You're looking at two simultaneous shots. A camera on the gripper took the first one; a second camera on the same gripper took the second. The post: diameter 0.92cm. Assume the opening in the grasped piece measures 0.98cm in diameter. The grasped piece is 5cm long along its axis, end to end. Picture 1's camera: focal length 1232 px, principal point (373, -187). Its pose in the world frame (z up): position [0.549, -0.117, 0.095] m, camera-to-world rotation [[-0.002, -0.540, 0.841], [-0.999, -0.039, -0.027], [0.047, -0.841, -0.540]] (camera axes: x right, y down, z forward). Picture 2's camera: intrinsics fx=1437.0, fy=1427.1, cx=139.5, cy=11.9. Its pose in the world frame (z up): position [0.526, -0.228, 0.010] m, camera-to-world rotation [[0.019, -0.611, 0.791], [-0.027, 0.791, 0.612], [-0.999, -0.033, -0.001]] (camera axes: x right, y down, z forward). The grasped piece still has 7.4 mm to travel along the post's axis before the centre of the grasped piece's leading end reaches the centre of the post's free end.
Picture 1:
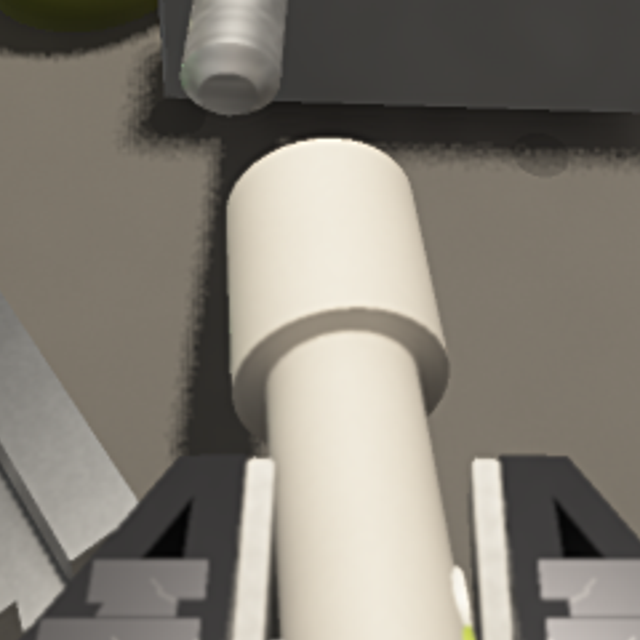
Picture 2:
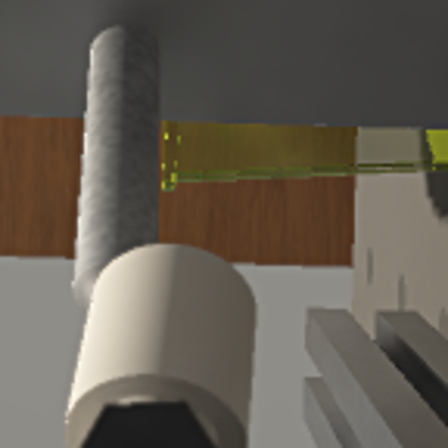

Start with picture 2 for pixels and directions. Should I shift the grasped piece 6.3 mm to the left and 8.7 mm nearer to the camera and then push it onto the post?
Not yet. That move goes the wrong way. Swing the grasped piece's rear end 6 degrees to the right and 7 degrees further from the camera, pivoting on its leading end. Move the grasped piece 6.3 mm to the left and 8.7 mm further from the camera. Then slide it straight on.
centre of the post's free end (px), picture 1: (228, 94)
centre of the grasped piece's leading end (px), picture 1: (319, 208)
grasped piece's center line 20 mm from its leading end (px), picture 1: (344, 405)
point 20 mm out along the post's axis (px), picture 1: (203, 283)
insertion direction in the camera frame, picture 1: [0.00, -0.54, 0.84]
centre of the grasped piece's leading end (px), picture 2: (174, 305)
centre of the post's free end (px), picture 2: (114, 304)
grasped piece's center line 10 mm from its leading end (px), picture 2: (164, 376)
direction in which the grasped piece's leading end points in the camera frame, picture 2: [0.11, -0.50, 0.86]
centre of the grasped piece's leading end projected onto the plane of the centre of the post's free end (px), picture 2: (174, 251)
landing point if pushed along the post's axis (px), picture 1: (322, 144)
